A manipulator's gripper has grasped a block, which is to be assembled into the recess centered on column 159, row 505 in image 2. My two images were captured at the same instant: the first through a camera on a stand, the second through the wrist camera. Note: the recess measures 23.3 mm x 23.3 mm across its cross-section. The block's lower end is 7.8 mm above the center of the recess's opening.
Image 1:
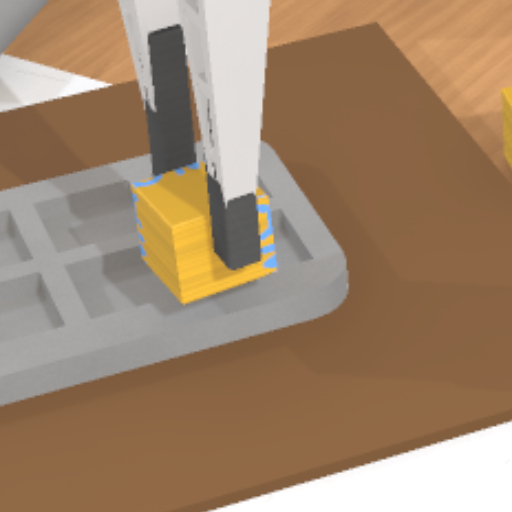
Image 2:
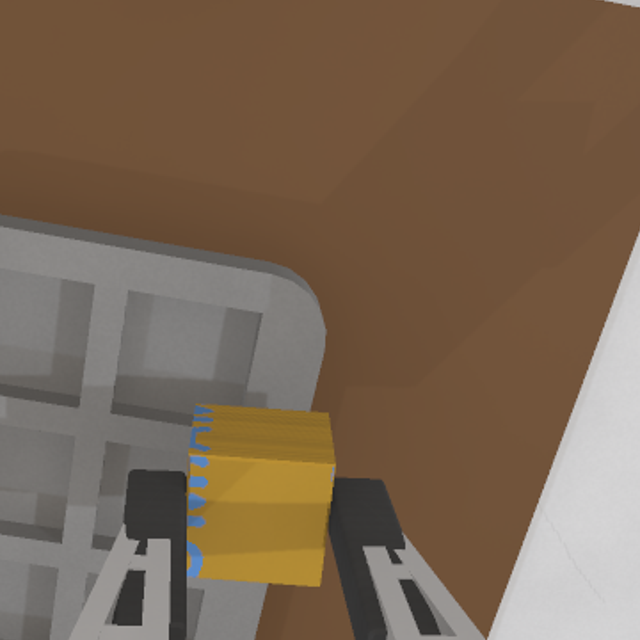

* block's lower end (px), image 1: (209, 266)
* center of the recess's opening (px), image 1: (127, 278)
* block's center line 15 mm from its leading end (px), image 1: (201, 208)
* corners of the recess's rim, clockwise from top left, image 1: (63, 265), (161, 239), (191, 291), (90, 318)
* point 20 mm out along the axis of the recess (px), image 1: (117, 204)
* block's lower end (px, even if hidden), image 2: (257, 465)
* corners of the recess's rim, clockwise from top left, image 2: (106, 441), (231, 461), (209, 566), (90, 548)
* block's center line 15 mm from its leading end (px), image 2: (256, 508)
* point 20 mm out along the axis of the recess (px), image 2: (153, 563)
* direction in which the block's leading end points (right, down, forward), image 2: [0.04, -0.46, 0.89]
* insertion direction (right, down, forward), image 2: [0.00, -0.45, 0.89]
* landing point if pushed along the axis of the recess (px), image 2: (255, 446)
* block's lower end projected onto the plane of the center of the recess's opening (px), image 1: (212, 295)
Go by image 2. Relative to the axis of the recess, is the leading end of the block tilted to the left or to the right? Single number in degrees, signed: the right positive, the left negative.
2
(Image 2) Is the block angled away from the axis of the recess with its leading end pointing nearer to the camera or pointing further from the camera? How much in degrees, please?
0°
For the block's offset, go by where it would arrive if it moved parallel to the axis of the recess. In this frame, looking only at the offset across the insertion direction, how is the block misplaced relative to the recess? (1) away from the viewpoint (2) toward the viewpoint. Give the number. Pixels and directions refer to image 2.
2
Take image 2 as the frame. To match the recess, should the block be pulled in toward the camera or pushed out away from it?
Pushed out
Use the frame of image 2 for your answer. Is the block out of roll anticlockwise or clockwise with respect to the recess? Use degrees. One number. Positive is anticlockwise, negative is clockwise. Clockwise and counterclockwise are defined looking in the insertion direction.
7
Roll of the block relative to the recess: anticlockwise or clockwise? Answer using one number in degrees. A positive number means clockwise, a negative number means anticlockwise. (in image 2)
-7
